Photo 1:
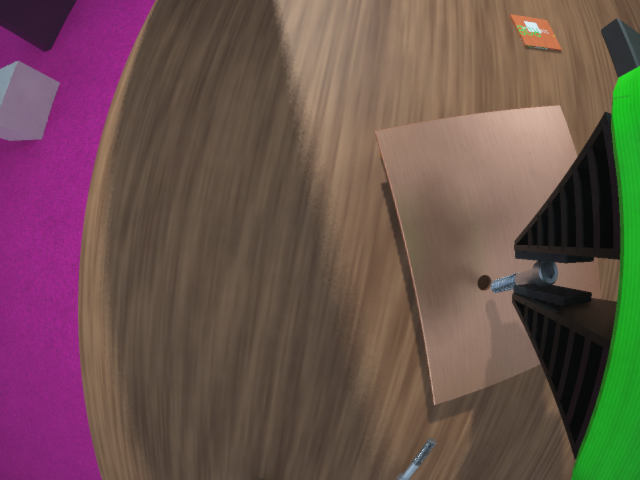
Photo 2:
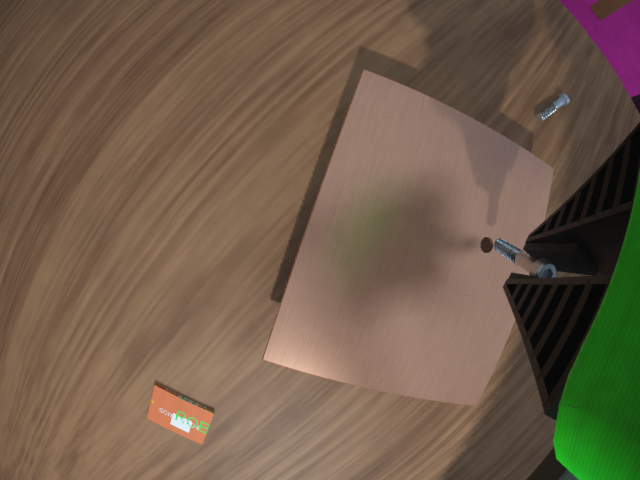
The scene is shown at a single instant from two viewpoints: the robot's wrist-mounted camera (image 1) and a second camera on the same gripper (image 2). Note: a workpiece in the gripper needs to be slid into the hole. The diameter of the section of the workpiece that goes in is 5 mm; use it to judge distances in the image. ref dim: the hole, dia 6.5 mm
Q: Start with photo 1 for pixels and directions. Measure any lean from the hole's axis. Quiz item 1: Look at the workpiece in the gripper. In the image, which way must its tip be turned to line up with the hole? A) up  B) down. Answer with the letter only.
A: A
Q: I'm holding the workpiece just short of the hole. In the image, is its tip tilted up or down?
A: Down
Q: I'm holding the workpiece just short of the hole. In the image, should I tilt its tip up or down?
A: Up
